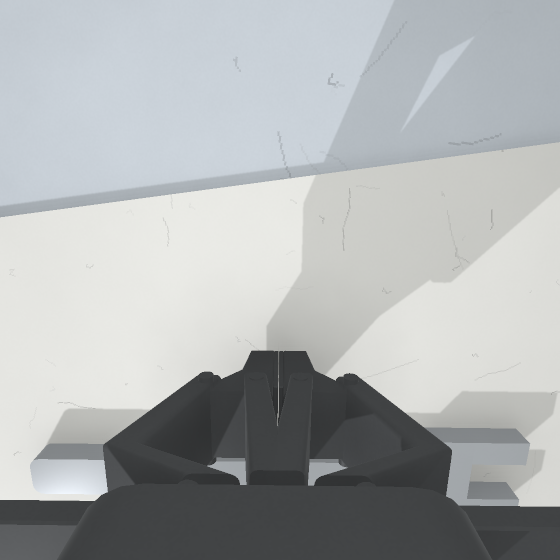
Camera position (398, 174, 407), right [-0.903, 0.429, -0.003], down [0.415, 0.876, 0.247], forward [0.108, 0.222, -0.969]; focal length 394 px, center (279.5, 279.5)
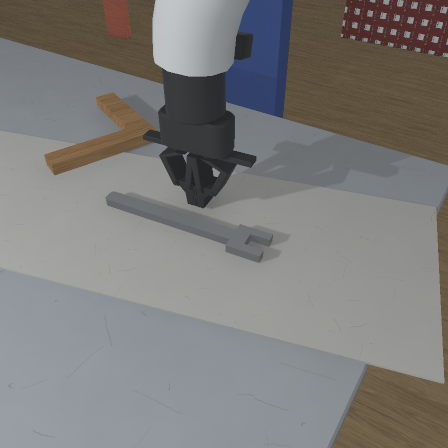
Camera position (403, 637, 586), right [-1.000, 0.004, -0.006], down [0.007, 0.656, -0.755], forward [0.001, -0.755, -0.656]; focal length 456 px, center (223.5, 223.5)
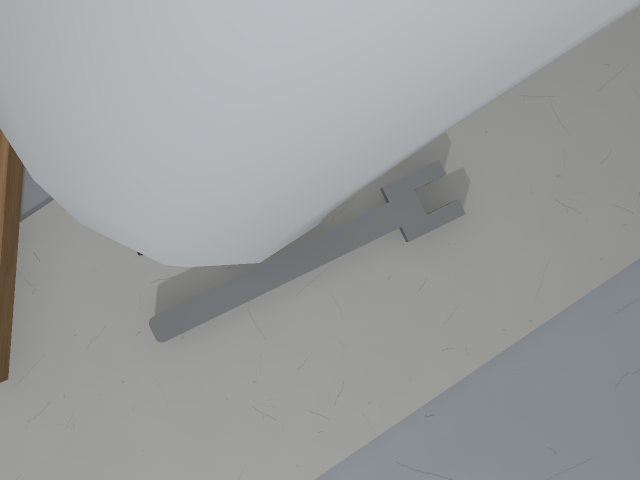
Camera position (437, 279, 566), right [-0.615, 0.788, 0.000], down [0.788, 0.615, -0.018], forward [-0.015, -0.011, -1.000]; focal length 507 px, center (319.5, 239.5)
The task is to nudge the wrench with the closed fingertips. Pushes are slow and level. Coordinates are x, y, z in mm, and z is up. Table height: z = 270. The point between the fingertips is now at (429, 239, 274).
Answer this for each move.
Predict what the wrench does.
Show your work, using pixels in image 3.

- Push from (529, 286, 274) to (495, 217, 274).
Center of mass: (316, 252)
Path: (230, 384) to (172, 263)
Looking along the push, its line passes 78 mm left of the center of mass.
Pushing on the left turns it clockwise.
Answer: It slides, and turns clockwise by about 25° (seen from above).
